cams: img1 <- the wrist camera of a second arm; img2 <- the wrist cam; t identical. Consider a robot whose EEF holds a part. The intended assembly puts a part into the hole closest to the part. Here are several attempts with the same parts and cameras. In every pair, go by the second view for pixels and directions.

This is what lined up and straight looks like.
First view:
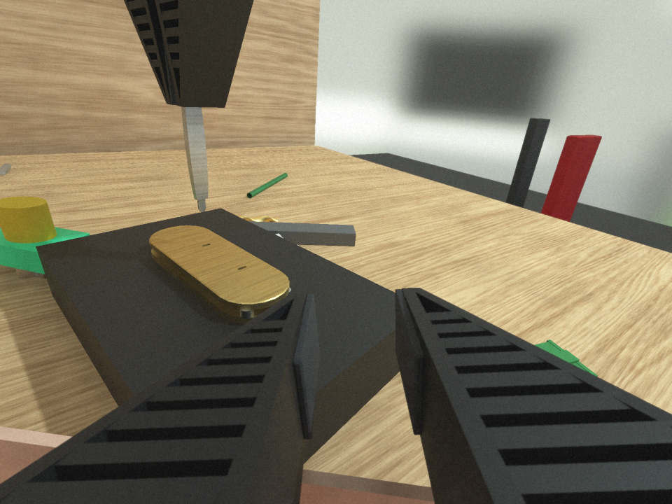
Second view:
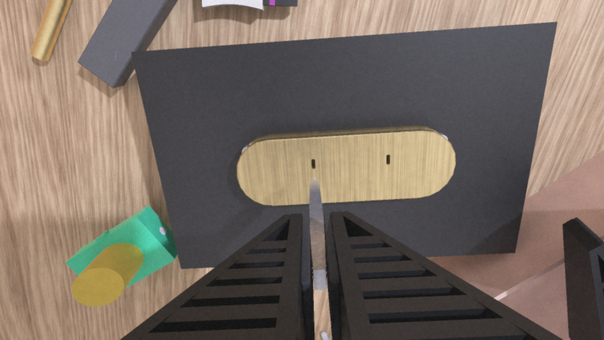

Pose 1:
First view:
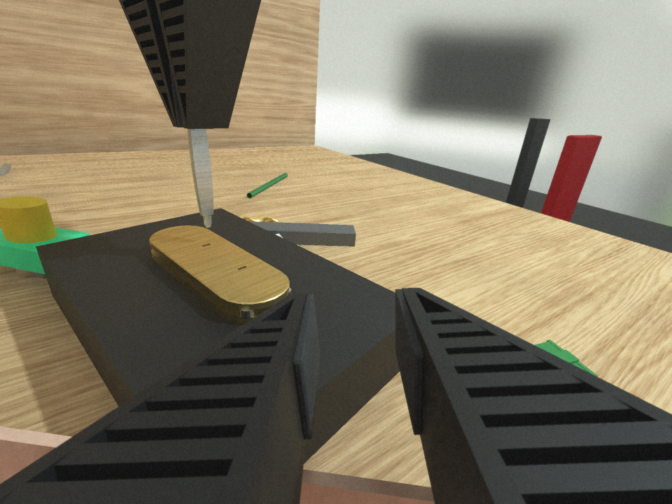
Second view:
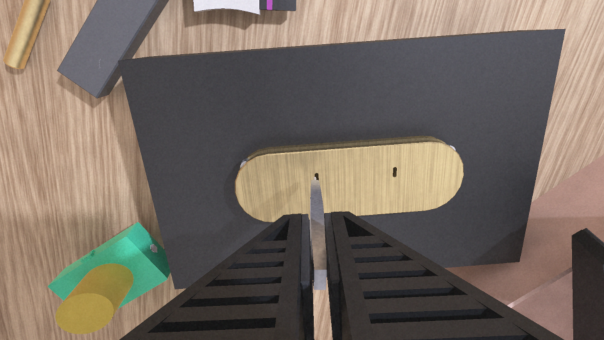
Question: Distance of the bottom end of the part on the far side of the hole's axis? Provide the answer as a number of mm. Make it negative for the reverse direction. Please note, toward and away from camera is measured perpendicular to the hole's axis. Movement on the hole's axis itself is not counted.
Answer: -2.9

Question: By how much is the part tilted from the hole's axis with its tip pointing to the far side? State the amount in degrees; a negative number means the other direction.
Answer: 1

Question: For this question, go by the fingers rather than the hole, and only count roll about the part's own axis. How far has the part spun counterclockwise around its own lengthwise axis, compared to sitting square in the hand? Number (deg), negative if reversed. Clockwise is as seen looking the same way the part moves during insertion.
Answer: -4

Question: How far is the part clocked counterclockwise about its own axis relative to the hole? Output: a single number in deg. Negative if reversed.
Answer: -4

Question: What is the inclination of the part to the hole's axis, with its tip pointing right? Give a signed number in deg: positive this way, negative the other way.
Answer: 3
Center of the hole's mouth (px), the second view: (316, 178)
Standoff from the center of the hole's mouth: 8.2 mm

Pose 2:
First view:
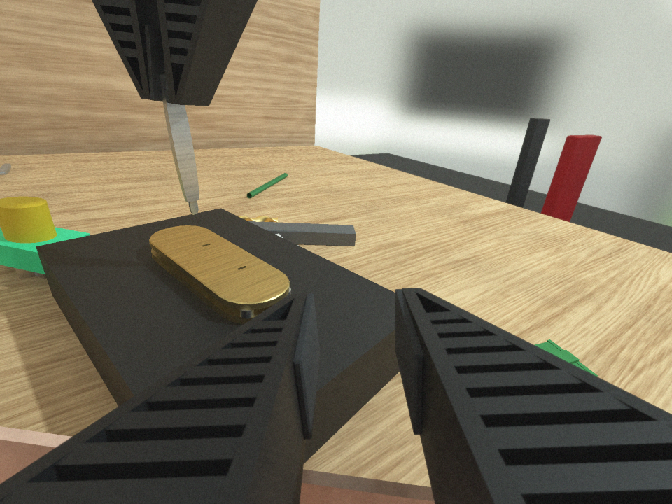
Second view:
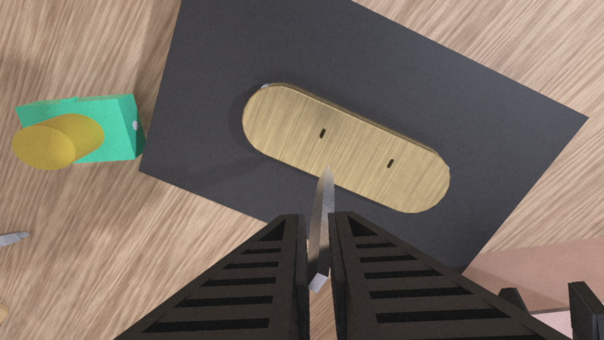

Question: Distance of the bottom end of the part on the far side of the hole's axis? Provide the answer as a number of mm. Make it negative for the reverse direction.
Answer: 6.8

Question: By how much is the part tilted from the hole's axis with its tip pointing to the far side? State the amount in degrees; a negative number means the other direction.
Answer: -4

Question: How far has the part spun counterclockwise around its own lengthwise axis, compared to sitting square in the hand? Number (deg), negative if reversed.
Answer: -30

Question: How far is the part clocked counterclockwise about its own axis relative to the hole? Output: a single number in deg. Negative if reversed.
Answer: -3

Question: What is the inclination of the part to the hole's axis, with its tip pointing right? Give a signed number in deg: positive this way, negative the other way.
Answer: 2
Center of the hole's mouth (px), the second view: (322, 133)
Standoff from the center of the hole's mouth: 18.2 mm

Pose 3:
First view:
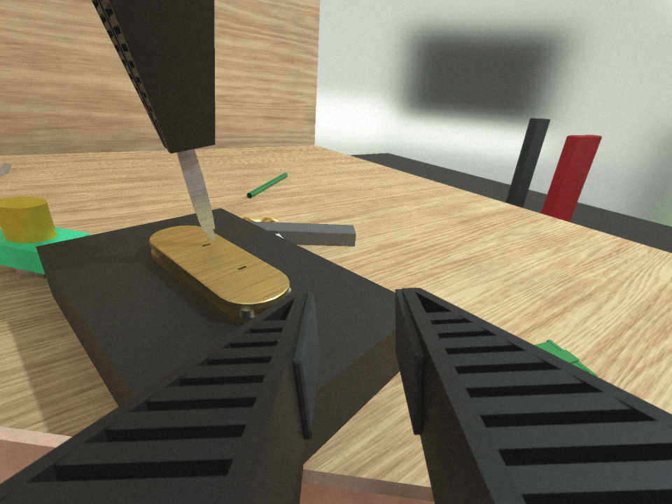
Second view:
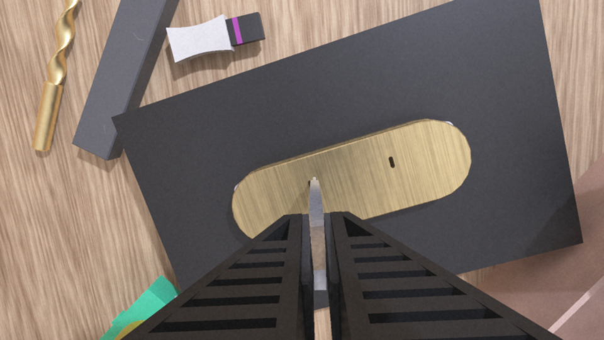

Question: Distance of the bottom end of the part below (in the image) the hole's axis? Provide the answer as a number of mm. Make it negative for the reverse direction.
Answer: -2.8

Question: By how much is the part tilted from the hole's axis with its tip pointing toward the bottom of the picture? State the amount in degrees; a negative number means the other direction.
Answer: -10

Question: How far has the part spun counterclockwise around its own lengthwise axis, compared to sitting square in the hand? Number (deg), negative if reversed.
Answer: -1

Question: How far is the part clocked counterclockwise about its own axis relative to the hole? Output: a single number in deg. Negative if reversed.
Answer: -15

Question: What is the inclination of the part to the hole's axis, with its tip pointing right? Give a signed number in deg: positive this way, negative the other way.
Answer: -3
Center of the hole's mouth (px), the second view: (311, 186)
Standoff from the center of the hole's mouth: 2.3 mm

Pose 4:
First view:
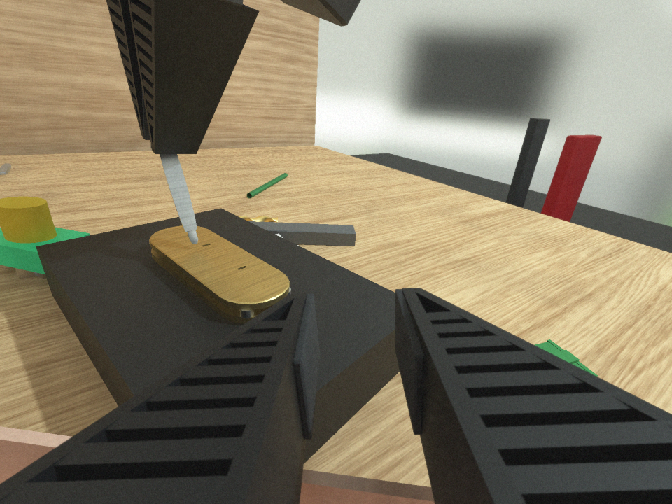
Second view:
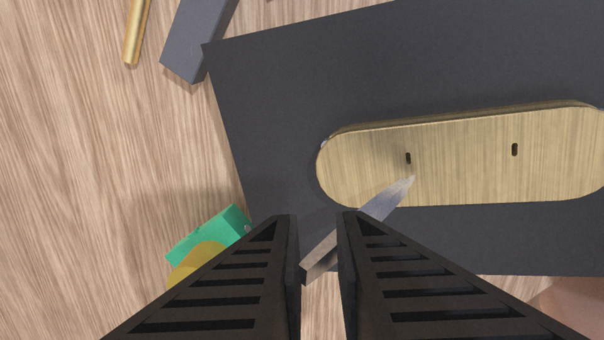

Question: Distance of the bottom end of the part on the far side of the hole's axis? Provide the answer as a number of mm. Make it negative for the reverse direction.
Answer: 5.7

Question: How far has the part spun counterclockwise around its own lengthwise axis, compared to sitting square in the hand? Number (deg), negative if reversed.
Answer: -9

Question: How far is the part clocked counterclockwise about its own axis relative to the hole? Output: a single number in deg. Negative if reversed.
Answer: -18

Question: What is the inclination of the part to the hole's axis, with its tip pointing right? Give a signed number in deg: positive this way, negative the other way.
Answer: 26
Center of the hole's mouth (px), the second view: (408, 158)
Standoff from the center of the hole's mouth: 2.9 mm
